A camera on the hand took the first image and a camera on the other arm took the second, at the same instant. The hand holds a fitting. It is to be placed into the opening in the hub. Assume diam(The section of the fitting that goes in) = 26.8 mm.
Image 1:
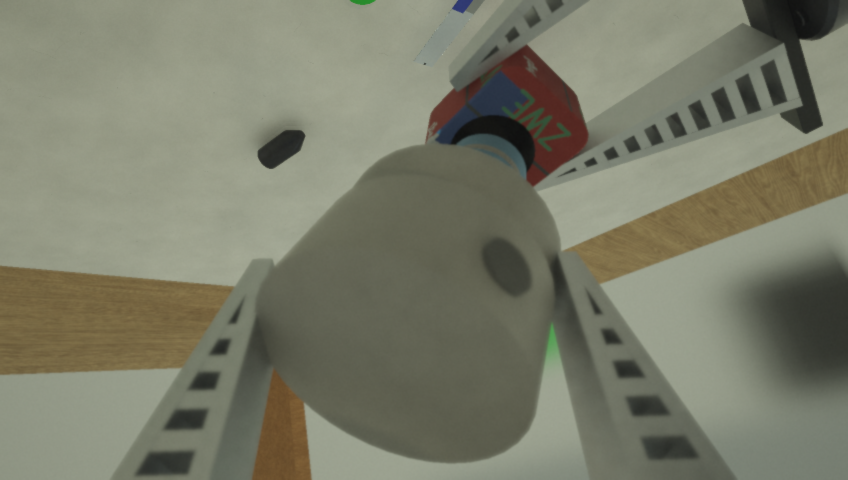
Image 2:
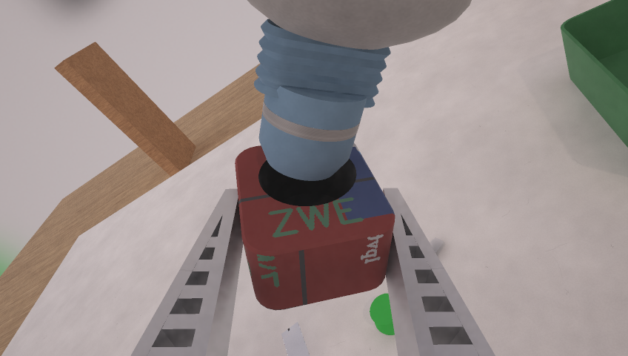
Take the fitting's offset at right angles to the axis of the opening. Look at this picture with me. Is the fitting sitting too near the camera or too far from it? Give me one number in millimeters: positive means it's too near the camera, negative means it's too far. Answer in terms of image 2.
-2.0 mm
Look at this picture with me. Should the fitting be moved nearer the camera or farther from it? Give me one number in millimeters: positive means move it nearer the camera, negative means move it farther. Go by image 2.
+2.0 mm
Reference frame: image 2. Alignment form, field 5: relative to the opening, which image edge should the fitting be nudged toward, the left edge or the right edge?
Right edge
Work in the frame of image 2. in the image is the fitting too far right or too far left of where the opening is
too far left
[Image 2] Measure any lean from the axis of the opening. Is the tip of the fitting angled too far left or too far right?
Too far left
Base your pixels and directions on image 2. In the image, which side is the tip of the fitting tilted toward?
Left
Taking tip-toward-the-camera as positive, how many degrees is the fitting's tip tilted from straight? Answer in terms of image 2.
6 degrees
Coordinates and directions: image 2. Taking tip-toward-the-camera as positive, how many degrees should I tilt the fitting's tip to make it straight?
-6 degrees
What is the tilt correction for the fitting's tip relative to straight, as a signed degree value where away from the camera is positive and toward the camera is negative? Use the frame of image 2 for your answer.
+6°
